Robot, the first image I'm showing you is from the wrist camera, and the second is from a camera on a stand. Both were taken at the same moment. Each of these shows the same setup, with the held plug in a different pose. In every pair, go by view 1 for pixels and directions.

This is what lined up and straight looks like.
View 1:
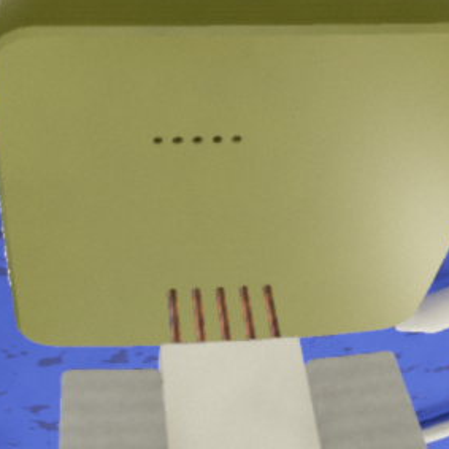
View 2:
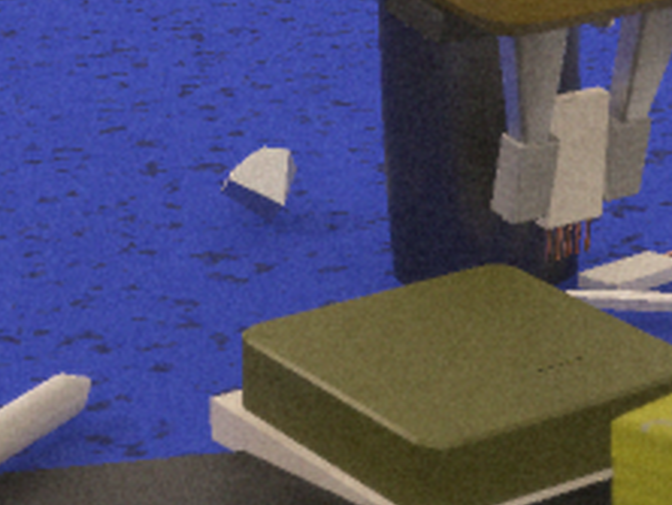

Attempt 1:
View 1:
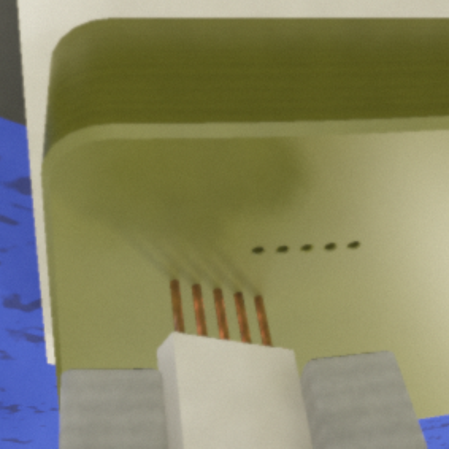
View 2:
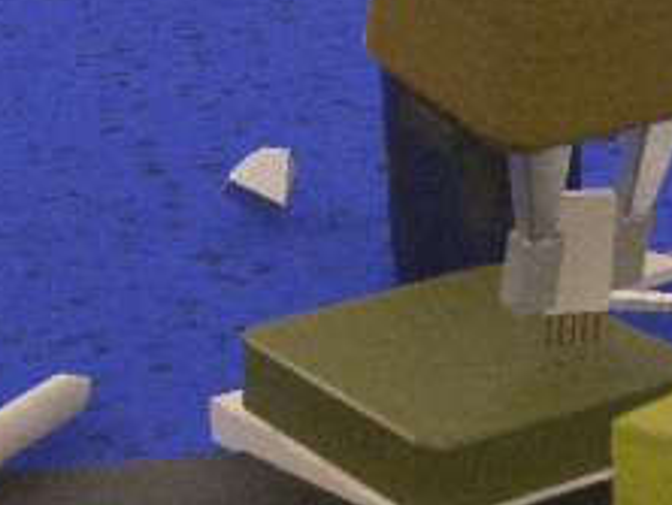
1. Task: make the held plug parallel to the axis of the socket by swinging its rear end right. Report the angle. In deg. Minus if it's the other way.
-2
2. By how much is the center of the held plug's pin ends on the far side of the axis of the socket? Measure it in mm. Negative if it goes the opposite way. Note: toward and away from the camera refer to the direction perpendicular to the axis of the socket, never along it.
4.3
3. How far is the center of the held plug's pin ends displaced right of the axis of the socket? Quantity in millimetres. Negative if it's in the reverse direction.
-9.8
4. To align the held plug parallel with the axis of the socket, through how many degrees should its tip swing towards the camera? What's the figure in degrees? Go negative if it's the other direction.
2

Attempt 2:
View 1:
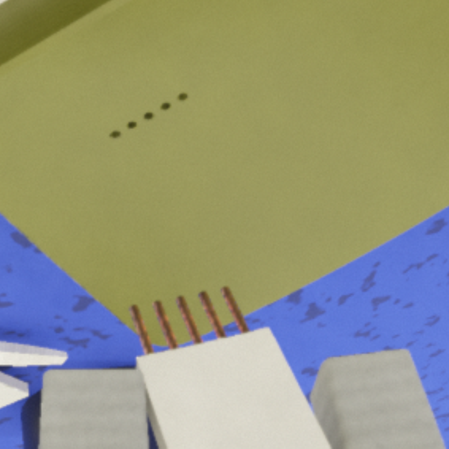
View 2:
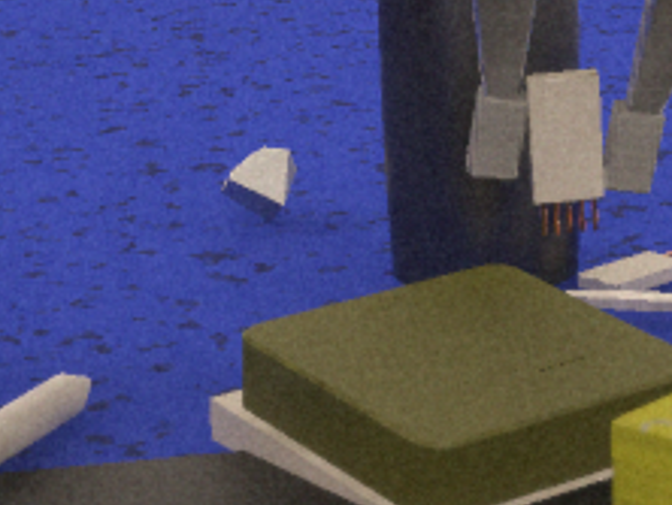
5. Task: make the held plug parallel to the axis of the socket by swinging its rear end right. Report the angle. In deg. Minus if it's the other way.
-7
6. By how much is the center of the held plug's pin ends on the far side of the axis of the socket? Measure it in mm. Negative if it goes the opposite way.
3.5
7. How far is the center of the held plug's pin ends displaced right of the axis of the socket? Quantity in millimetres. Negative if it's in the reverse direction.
-1.8
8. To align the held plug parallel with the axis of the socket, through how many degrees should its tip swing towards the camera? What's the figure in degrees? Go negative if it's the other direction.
2

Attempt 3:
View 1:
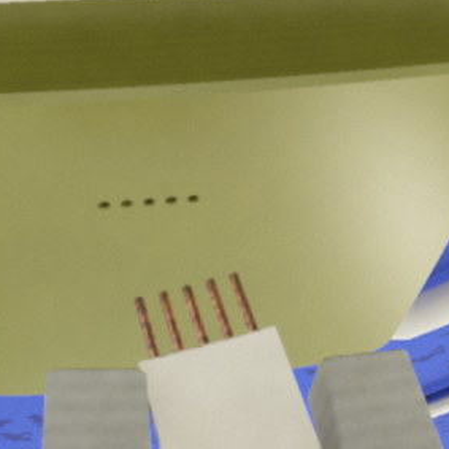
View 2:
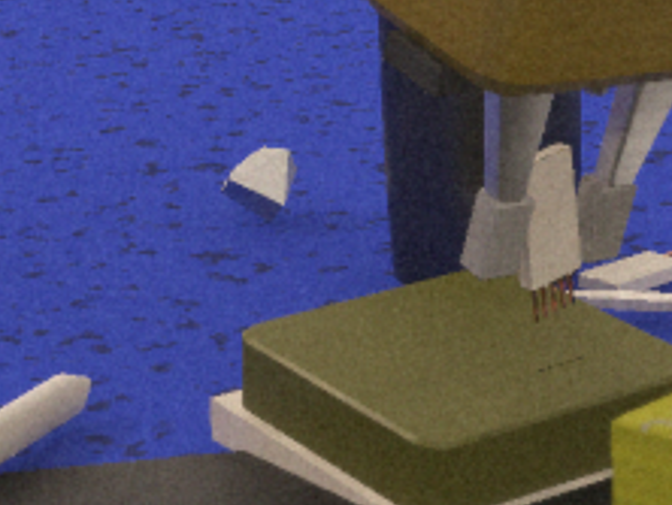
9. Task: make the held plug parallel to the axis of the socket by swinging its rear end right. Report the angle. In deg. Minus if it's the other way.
-6
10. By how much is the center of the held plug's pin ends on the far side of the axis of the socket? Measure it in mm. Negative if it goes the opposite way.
0.4
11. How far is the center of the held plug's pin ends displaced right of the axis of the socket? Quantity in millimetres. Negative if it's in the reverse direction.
2.3
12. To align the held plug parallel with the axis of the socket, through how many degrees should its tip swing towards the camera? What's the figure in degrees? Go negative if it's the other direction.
-5

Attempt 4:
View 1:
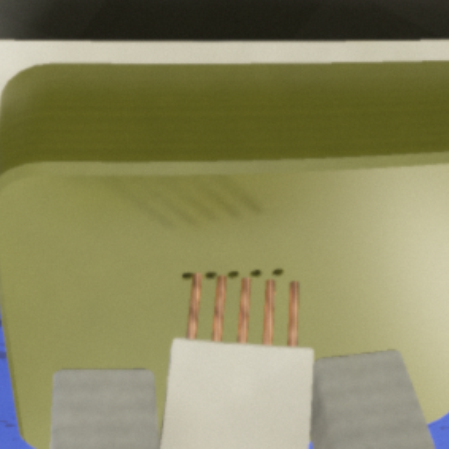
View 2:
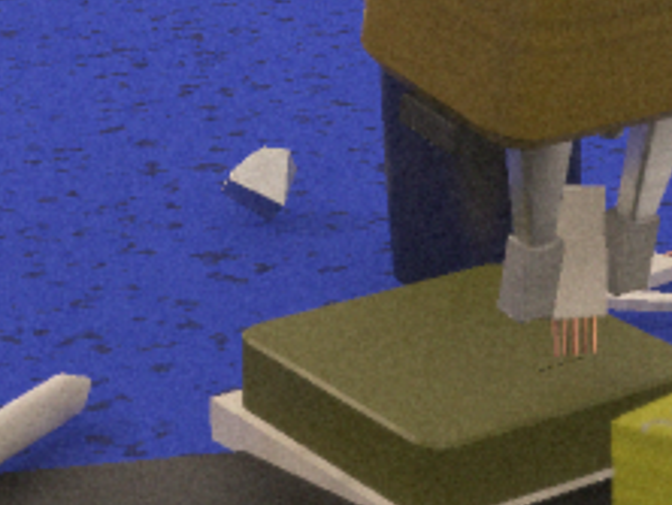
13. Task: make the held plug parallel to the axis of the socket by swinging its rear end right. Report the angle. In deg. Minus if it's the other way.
12
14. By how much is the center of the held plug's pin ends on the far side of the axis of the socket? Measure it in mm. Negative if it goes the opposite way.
-4.3
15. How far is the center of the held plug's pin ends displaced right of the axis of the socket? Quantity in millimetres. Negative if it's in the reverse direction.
1.3
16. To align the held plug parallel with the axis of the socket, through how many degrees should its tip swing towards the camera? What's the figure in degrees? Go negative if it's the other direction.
-13
